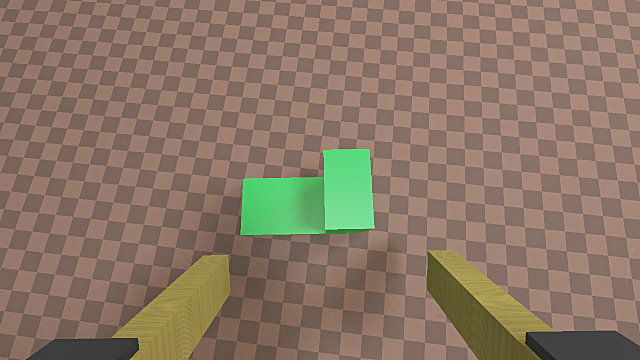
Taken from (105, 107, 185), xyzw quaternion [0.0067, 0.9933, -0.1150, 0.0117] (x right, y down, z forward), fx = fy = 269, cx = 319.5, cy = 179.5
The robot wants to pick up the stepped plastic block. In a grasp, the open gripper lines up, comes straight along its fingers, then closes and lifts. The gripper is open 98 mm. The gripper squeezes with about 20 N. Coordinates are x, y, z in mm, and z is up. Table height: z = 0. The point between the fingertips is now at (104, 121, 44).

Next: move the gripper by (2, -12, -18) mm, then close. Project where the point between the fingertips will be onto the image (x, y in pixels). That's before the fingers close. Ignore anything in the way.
(323, 246)

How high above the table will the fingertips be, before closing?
26 mm

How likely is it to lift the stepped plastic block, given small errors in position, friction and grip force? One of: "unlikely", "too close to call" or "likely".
too close to call

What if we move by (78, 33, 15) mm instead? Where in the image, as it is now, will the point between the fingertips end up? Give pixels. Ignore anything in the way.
(143, 359)

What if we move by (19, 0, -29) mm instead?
(296, 266)
